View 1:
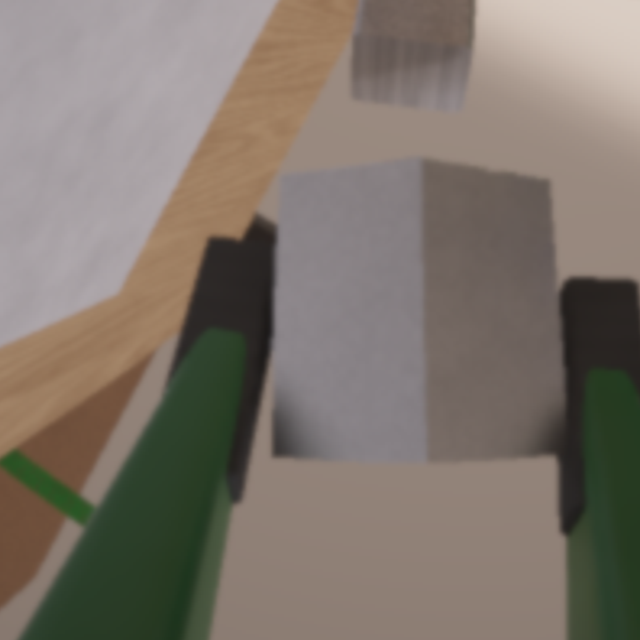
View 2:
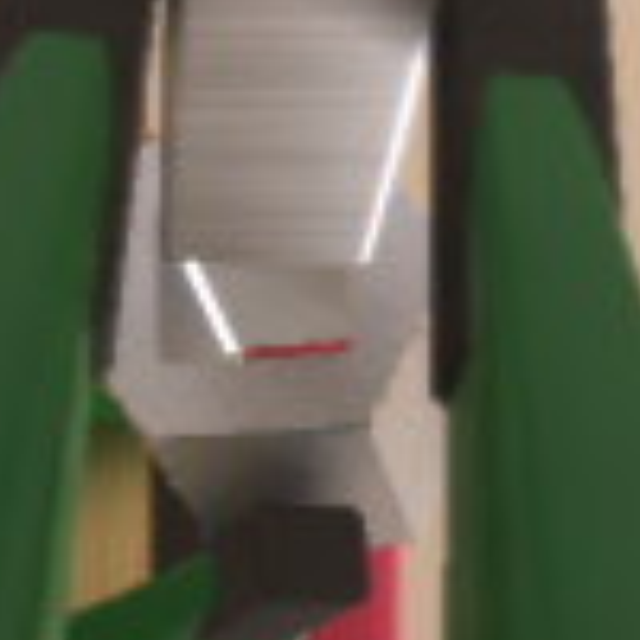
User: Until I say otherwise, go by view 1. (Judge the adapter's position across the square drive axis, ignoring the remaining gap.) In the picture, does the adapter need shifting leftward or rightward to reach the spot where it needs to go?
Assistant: It needs shifting leftward.

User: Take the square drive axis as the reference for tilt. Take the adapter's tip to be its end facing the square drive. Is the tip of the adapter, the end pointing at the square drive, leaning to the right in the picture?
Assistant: No

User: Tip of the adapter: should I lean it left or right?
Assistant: Right.

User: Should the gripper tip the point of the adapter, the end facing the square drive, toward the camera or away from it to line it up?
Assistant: Away from it
